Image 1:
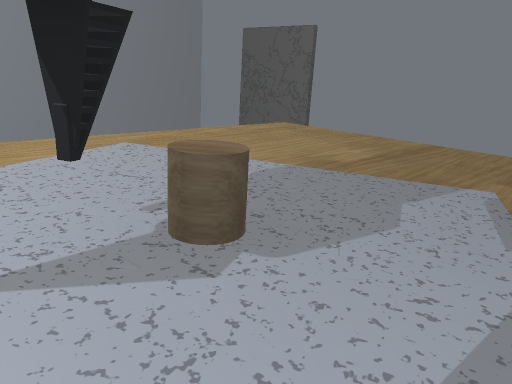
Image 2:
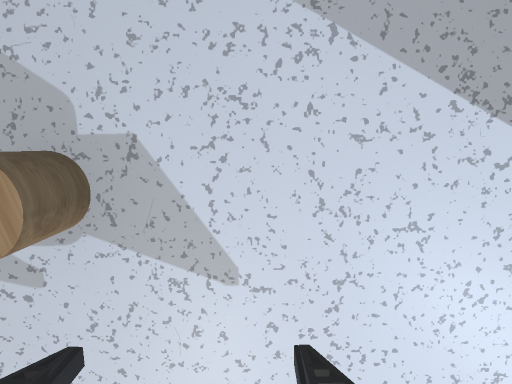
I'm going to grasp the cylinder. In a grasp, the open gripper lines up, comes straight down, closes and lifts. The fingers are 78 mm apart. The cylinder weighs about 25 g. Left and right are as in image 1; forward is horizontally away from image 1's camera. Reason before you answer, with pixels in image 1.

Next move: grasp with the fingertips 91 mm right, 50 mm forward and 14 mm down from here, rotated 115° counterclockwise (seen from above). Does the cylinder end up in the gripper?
Open fingertips: [155, 189] and [315, 194]
Their height above the table: 17 mm
Way in: clear.
The fingers overlap it by 23 mm from their tips.
Width at the pads: 32 mm
Once gripped, the pads press on it about 20° from head-on.
Weight: about 25 g
Center of mass: [207, 189], 9 mm horizontally from the middle of where it's gripped
The pads can hold that.
Answer: Yes.
